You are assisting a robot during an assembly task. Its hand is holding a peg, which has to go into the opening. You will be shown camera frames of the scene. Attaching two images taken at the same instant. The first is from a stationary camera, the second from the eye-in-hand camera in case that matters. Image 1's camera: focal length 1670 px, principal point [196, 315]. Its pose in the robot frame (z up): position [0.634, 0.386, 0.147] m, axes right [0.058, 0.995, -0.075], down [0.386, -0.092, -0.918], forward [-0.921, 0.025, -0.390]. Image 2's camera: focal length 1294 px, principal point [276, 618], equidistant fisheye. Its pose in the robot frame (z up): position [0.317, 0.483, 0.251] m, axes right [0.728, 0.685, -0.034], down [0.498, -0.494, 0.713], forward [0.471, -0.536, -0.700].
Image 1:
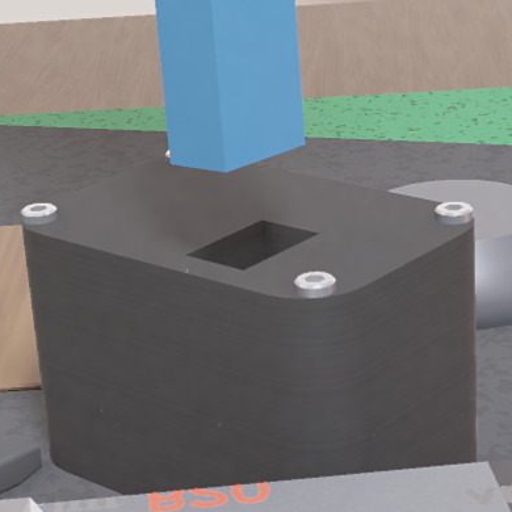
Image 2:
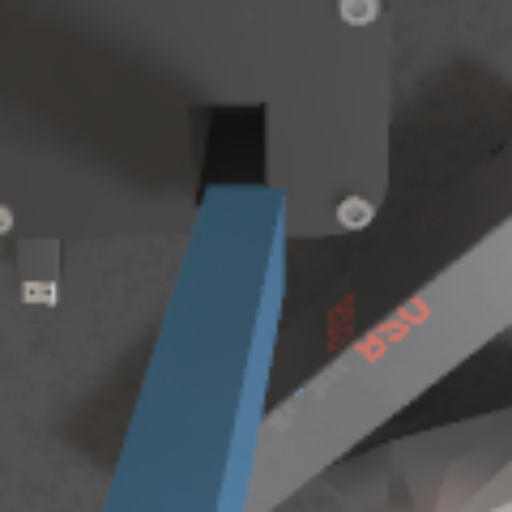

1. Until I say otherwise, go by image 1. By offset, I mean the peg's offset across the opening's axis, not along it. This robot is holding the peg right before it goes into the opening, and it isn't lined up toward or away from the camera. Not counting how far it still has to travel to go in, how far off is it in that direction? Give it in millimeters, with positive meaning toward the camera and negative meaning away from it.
+7.3 mm

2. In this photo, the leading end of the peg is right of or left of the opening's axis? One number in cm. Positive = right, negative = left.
-0.14

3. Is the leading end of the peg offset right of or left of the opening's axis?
Left

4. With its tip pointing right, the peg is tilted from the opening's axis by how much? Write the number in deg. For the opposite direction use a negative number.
1

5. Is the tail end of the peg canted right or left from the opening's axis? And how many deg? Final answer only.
Left, 1°

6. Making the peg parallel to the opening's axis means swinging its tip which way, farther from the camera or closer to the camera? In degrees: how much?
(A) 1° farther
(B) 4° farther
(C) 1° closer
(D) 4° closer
B

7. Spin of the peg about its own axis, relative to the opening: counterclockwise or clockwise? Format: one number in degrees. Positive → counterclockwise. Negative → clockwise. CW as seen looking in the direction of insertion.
-1
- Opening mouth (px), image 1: [253, 244]
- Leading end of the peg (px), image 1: [238, 154]
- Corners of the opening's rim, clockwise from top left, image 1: [185, 255], [261, 219], [319, 233], [243, 270]
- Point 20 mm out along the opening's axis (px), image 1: [245, 130]
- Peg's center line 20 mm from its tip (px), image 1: [227, 29]
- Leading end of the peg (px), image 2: [246, 238]
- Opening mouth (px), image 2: [228, 156]
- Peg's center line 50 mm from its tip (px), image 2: [204, 410]
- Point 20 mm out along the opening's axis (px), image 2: [220, 209]
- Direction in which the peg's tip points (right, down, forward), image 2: [0.09, -0.68, 0.72]
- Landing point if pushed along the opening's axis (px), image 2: [252, 188]
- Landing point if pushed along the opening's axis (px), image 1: [245, 260]

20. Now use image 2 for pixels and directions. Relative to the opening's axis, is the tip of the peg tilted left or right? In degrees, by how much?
Right, 4°

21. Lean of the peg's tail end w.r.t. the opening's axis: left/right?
Left

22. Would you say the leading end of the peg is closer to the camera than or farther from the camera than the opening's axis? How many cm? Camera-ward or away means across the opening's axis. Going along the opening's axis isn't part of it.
Farther, 0.57 cm

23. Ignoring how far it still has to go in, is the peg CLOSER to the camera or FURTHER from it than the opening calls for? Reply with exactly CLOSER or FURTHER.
FURTHER
